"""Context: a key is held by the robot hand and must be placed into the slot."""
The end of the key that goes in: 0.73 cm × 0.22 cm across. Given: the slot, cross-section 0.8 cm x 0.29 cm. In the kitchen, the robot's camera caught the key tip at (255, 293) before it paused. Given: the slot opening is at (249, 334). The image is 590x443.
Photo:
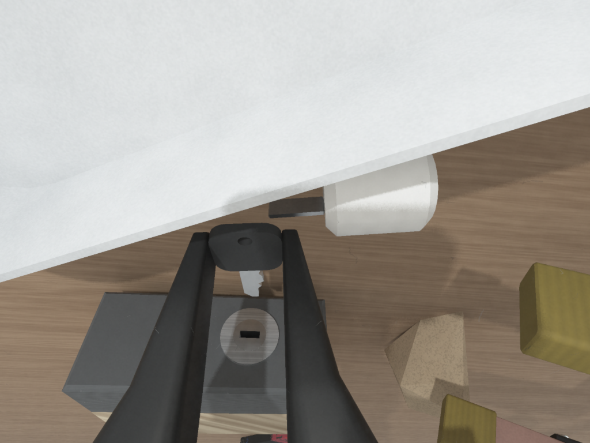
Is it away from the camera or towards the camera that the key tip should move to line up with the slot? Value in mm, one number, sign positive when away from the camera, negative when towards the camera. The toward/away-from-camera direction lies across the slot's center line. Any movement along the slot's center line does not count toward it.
-3

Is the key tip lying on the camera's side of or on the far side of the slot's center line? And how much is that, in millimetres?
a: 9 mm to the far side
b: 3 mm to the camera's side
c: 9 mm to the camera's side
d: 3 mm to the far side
d

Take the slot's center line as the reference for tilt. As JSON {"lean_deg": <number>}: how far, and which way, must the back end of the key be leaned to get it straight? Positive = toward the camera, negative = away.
{"lean_deg": -4}

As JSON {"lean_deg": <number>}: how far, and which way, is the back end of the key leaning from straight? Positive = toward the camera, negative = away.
{"lean_deg": 4}

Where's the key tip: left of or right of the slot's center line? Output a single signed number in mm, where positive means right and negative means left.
+3

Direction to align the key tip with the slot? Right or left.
left

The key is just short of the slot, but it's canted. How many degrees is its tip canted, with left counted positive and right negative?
-4°

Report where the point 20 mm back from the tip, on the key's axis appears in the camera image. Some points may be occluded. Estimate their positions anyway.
(250, 265)

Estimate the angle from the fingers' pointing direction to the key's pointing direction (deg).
90

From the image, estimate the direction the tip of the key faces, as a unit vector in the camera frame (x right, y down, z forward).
[-0.02, 0.62, 0.79]

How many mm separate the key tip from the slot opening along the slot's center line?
26 mm

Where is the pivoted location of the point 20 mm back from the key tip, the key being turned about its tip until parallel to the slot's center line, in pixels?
(254, 260)

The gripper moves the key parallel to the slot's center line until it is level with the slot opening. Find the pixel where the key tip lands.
(256, 326)

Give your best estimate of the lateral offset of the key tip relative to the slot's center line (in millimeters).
4
